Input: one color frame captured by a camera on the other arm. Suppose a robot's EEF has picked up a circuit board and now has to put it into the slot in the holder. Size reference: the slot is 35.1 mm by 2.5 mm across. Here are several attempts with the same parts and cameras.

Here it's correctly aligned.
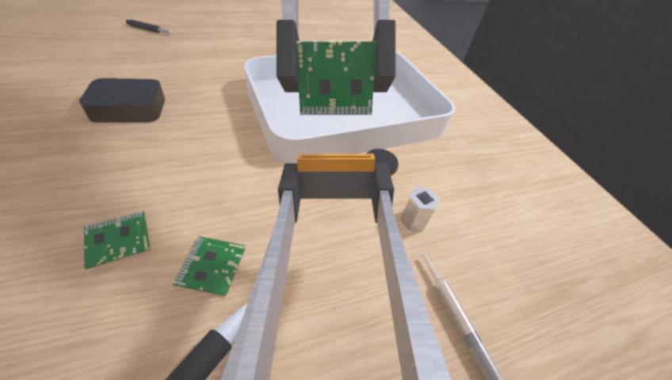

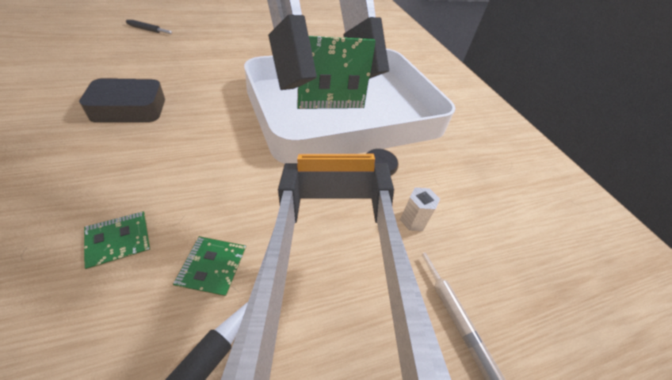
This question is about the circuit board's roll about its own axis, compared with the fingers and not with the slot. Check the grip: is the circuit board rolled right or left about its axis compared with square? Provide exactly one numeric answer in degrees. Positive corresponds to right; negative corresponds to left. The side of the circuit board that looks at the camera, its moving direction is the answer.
-17

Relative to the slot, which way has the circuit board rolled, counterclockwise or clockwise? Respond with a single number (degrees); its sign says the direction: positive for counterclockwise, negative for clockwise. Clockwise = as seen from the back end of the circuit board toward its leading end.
+17

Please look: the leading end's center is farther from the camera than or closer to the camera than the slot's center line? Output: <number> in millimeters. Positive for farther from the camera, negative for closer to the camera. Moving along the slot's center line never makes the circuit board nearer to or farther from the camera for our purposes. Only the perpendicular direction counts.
+5

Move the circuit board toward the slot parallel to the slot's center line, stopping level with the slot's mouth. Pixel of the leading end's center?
x=331, y=152

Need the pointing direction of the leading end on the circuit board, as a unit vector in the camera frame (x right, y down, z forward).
[-0.11, 0.81, 0.58]

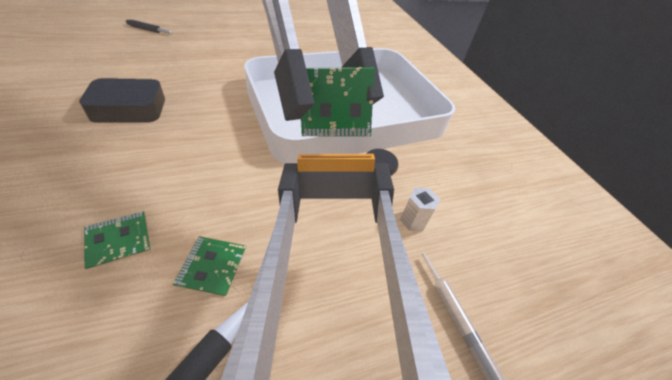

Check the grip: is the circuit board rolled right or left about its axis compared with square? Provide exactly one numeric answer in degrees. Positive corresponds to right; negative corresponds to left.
-27

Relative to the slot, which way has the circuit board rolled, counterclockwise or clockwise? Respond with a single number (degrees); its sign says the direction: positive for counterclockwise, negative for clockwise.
0

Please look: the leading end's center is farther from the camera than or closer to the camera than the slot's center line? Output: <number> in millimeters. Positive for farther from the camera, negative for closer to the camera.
0

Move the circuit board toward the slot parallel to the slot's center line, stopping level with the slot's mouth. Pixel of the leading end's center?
x=336, y=156

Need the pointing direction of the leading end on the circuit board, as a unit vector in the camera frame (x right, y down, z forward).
[0.00, 0.87, 0.50]

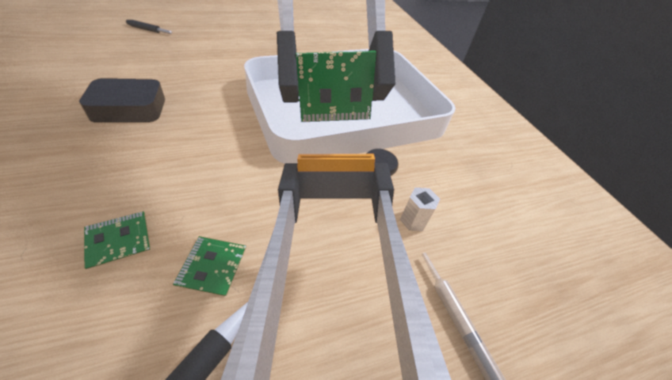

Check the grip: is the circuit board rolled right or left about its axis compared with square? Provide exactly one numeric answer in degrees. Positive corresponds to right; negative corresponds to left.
0

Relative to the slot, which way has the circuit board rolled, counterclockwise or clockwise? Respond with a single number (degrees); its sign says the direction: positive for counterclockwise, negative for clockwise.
+5

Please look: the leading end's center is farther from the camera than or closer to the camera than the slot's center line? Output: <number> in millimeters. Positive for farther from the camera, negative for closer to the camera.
+2

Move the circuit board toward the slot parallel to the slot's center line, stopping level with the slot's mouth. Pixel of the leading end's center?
x=335, y=154

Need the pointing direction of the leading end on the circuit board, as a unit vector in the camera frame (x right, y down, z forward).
[0.00, 0.78, 0.63]

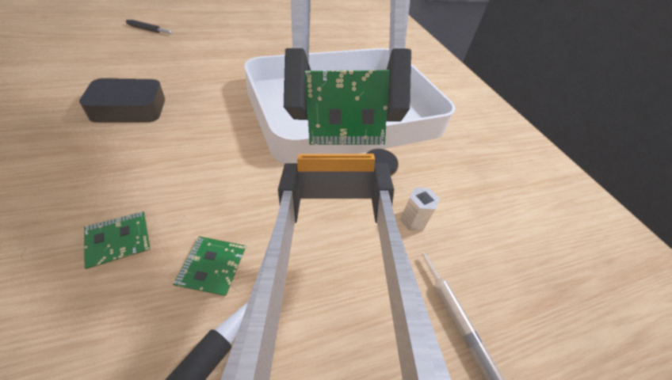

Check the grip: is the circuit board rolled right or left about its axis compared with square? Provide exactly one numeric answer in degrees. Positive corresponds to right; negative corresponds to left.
0

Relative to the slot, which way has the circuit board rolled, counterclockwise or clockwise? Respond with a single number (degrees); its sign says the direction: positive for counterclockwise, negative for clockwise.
-3

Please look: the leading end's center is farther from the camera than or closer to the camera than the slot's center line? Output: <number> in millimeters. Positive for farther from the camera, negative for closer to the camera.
-14

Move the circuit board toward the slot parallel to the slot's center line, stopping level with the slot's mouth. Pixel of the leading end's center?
x=346, y=168

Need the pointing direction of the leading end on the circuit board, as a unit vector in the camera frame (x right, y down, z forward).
[0.02, 0.87, 0.49]

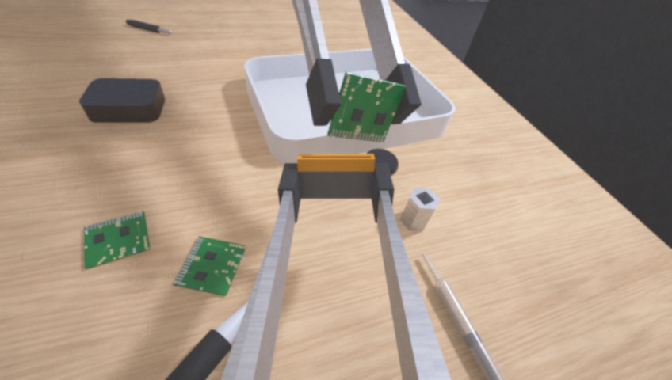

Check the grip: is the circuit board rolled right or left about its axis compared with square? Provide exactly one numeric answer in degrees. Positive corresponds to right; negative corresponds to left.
+1

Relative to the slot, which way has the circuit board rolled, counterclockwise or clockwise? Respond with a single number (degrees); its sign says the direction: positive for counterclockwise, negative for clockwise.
+23

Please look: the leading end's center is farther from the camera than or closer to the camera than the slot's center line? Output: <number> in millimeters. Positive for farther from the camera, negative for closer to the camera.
+10

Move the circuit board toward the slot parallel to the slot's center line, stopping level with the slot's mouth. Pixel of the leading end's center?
x=356, y=149

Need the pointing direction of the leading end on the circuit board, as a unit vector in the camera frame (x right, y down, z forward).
[-0.28, 0.83, 0.49]

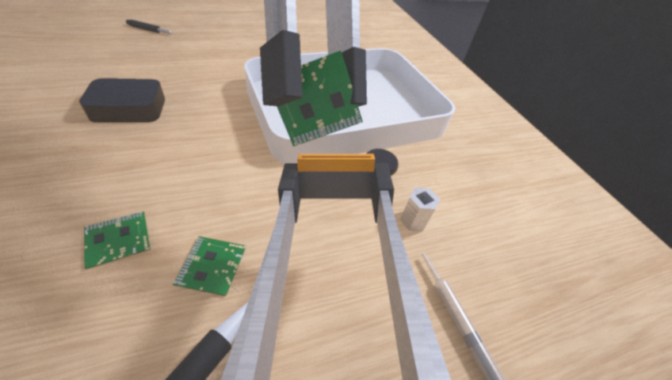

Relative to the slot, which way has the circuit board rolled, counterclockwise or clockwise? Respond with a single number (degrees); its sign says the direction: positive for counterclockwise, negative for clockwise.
+3

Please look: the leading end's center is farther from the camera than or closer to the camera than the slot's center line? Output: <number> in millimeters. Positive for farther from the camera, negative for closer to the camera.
-9

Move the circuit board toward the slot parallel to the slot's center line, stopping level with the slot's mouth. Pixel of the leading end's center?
x=328, y=164

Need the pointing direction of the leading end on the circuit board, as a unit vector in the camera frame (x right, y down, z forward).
[0.33, 0.86, 0.38]

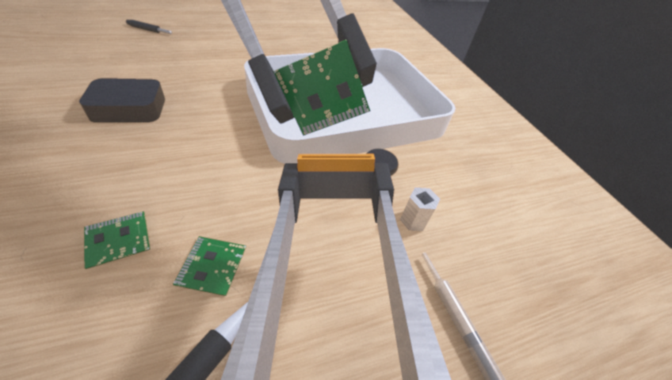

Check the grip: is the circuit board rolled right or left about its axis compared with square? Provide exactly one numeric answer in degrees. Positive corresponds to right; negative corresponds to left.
-15

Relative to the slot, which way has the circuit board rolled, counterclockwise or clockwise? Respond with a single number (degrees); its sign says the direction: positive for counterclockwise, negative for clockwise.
-4

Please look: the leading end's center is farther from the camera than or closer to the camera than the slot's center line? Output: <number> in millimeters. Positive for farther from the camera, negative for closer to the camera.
-4

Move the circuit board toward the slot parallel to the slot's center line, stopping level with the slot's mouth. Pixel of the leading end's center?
x=336, y=159

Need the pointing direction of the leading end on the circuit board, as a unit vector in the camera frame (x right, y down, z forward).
[0.37, 0.81, 0.46]
